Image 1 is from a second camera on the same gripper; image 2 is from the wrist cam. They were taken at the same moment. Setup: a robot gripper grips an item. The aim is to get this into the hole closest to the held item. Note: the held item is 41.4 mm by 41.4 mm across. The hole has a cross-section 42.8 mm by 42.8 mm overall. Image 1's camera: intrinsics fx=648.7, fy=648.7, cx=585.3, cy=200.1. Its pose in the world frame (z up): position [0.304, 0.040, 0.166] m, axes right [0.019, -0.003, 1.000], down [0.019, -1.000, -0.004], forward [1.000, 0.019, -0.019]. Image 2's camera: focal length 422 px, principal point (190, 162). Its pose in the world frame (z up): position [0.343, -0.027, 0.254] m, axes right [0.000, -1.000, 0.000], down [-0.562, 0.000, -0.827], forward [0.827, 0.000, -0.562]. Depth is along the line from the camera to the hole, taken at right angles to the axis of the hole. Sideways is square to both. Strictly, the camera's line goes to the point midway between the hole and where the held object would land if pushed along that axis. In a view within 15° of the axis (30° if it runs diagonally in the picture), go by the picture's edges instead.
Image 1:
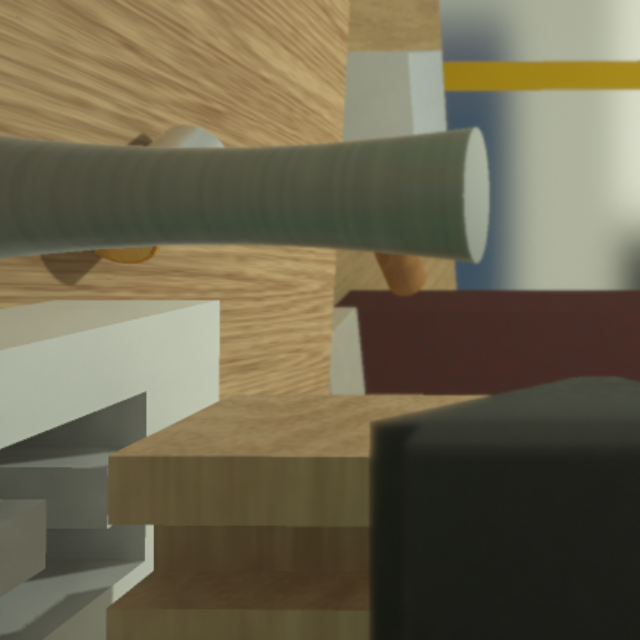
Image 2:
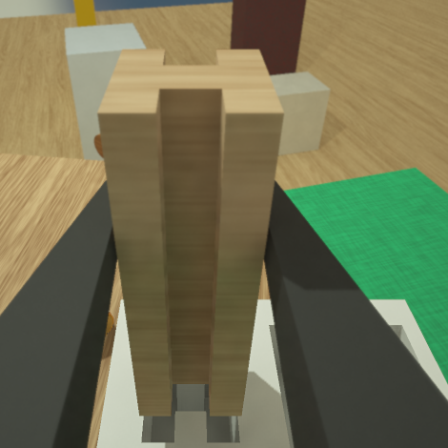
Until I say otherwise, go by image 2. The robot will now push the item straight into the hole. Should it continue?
Yes. It's lined up and straight, so guide it straight in.
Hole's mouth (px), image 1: (78, 514)
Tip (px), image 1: (178, 515)
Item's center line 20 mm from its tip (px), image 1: (268, 515)
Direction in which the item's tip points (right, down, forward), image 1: [-1.00, 0.00, 0.02]
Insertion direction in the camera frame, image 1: [-1.00, 0.00, 0.02]
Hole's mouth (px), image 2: (190, 392)
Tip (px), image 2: (190, 366)
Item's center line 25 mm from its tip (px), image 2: (190, 333)
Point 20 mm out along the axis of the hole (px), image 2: (190, 369)
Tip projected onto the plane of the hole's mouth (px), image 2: (190, 392)
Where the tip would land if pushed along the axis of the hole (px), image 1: (78, 514)
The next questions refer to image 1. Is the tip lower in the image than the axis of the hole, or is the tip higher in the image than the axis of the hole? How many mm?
0.0 mm
